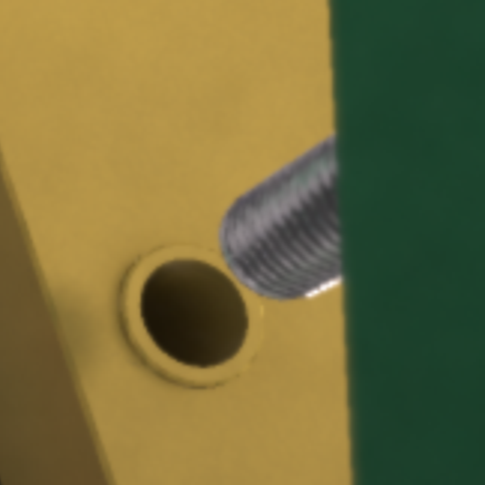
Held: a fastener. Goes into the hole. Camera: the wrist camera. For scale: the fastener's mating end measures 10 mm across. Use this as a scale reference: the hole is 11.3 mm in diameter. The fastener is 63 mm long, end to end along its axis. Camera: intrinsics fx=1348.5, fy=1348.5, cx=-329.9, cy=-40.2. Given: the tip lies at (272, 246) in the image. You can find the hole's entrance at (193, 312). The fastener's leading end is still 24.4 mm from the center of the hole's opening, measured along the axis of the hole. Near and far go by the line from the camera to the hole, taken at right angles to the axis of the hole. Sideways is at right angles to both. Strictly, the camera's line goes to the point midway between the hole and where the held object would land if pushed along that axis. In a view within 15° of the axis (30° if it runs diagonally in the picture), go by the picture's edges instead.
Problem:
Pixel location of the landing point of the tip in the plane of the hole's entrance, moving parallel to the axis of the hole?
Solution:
(173, 300)
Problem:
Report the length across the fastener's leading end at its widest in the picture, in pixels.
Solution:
118
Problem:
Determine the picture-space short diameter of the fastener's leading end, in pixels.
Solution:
97
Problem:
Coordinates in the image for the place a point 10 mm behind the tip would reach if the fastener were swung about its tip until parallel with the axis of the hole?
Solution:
(324, 217)
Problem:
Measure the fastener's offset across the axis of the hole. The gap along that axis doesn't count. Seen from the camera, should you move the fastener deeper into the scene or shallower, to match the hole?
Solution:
Deeper
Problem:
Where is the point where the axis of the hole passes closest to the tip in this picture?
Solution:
(296, 259)
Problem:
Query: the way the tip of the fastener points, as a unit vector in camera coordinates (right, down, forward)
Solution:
[-0.02, 0.43, 0.90]
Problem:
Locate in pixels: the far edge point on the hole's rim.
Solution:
(237, 288)
